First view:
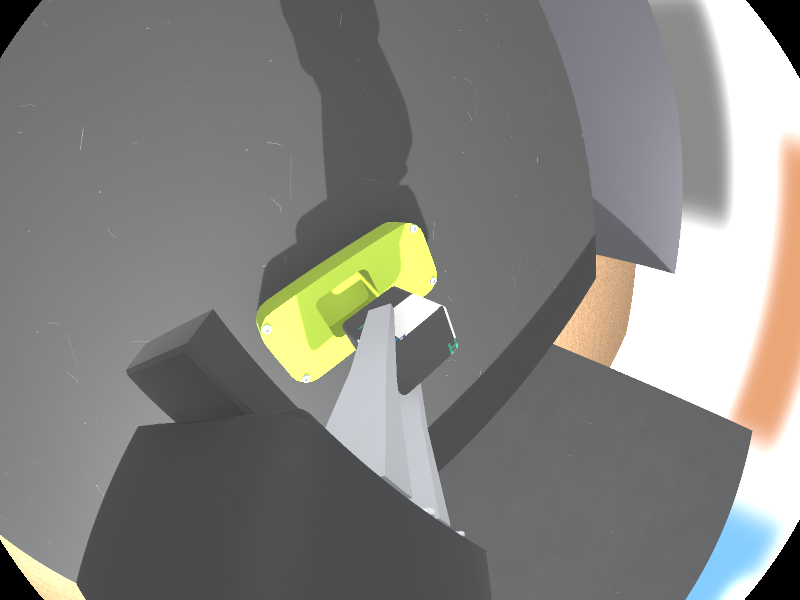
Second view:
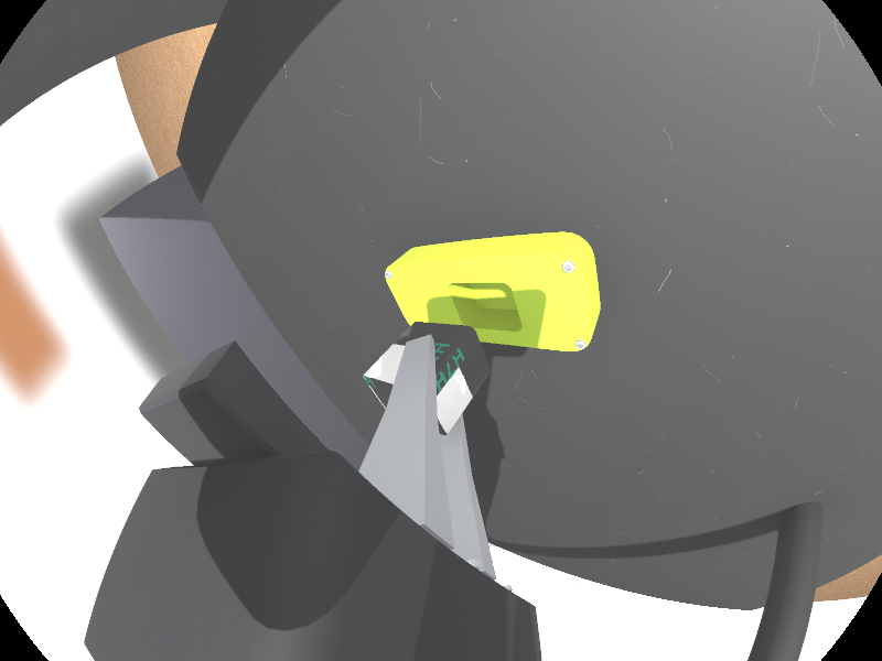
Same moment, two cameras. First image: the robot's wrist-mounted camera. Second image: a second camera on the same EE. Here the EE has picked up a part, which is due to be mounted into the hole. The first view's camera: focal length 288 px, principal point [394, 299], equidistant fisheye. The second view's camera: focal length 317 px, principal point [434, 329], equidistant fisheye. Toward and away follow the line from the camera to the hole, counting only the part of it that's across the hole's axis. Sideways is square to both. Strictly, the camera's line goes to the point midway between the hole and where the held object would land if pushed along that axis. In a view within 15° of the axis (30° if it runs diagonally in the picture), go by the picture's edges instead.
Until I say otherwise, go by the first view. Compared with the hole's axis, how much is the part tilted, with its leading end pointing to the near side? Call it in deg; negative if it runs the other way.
+0.2
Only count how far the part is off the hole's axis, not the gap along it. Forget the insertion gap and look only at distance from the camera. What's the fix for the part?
Move it toward the camera.
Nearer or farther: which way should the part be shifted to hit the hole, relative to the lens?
Nearer
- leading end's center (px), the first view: [379, 323]
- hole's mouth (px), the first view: [351, 304]
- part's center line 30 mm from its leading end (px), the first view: [419, 349]
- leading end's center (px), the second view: [450, 346]
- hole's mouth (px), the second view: [484, 307]
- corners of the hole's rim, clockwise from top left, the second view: [445, 283], [509, 282], [523, 332], [463, 327]
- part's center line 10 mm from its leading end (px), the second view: [437, 363]
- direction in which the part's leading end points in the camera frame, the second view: [0.55, -0.62, 0.56]
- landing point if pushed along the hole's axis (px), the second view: [483, 305]
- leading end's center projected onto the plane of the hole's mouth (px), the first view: [352, 305]
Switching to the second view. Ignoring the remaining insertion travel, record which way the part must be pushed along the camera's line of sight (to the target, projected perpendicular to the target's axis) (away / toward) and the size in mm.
Away, 0.9 mm
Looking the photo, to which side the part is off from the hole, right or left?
Left
